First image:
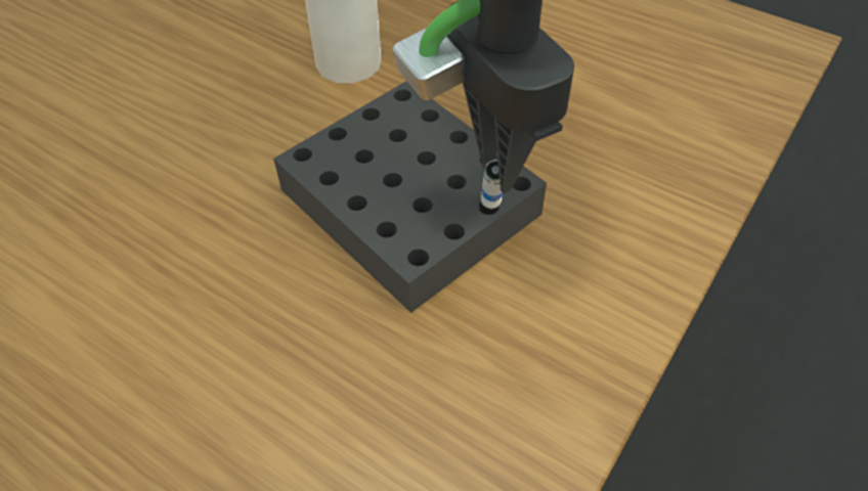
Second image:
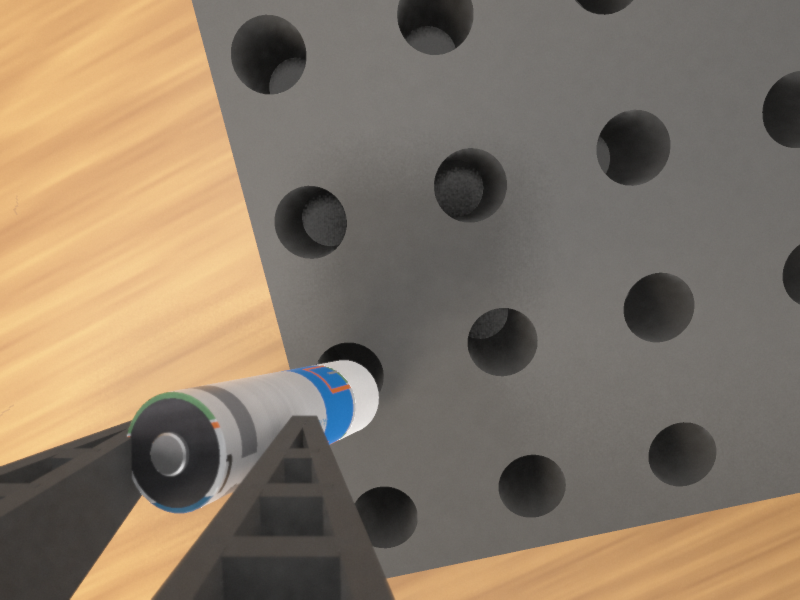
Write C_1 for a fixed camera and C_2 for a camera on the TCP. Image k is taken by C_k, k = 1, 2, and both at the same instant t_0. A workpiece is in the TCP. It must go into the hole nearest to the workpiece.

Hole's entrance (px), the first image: (488, 207)
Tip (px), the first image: (491, 198)
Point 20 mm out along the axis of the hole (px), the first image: (489, 192)
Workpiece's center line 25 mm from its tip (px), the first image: (492, 188)
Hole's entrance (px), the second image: (349, 376)
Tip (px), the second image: (345, 396)
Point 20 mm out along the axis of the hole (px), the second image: (342, 400)
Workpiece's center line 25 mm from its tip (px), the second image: (298, 411)
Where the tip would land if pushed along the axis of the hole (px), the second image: (348, 383)
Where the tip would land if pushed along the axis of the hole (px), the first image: (490, 206)
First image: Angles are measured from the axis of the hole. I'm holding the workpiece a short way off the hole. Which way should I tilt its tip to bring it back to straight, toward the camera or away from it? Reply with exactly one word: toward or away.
toward
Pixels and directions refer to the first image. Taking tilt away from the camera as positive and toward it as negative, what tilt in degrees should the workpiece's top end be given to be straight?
+21°
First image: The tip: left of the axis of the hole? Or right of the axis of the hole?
Right
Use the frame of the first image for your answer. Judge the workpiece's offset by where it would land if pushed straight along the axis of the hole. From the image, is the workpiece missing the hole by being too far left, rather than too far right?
No
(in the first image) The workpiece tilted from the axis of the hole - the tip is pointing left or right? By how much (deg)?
2 deg left
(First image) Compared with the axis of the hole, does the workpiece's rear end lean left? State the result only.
No
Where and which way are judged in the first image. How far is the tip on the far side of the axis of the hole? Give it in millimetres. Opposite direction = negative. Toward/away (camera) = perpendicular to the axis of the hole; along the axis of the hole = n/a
1
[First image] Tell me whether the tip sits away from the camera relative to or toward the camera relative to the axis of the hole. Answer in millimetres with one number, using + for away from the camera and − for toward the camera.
1
